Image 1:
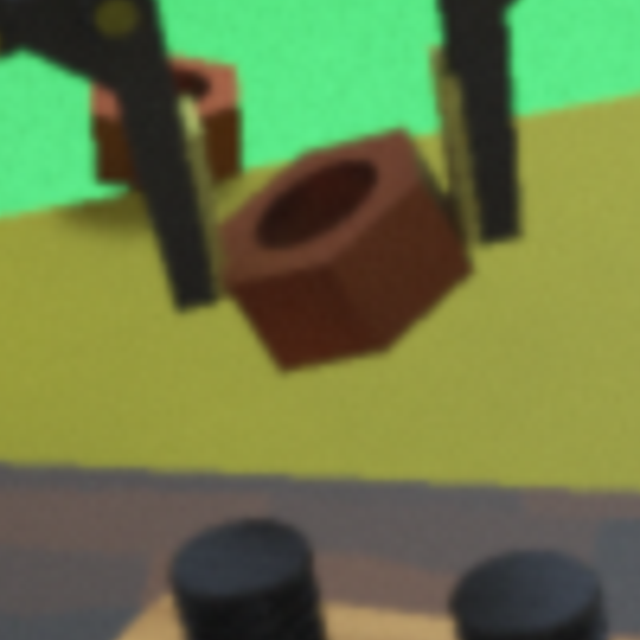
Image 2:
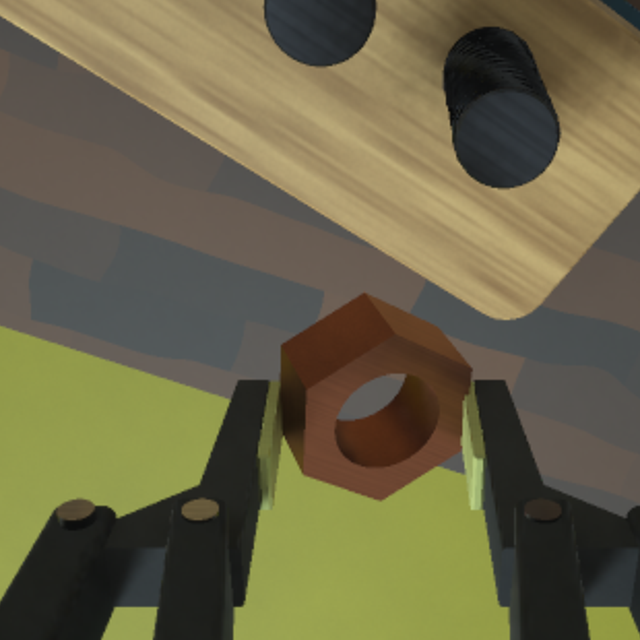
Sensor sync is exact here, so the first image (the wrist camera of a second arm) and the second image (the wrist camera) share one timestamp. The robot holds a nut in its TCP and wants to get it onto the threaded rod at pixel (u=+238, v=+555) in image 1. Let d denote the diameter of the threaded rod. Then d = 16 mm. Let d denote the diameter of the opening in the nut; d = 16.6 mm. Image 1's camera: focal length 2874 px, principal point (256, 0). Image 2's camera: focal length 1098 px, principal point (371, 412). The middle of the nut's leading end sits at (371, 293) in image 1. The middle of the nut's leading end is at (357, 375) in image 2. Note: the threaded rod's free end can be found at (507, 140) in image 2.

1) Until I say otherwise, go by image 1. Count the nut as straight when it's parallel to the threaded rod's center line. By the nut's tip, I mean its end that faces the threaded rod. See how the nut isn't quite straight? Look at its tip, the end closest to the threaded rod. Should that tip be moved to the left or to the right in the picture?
Left
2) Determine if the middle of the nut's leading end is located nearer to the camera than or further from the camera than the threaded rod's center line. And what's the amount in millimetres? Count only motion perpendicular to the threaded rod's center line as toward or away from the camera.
further, 36 mm
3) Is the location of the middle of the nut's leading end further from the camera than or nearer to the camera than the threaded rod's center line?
further
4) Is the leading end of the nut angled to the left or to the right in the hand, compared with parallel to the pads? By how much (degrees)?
right, 20 degrees
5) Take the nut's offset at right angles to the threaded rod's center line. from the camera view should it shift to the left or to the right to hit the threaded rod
to the left
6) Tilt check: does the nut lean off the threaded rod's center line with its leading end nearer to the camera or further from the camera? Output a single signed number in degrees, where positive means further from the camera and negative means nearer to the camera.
+2
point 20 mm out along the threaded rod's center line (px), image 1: (205, 390)
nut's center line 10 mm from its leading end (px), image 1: (330, 227)
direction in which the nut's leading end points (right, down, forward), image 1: [0.49, 0.80, 0.36]
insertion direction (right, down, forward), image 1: [0.17, 0.92, 0.35]
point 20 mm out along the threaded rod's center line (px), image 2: (522, 196)
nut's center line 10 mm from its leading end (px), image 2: (379, 409)
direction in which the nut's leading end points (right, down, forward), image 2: [-0.34, -0.53, 0.78]
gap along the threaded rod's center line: 9 mm
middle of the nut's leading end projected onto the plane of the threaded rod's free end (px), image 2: (358, 345)
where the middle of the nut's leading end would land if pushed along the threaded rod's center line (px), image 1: (384, 364)
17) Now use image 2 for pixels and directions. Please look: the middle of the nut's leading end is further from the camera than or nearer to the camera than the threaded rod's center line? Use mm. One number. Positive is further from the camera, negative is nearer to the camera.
+32
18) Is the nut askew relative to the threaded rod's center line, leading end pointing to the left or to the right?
left
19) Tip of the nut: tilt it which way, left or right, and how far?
20° to the right
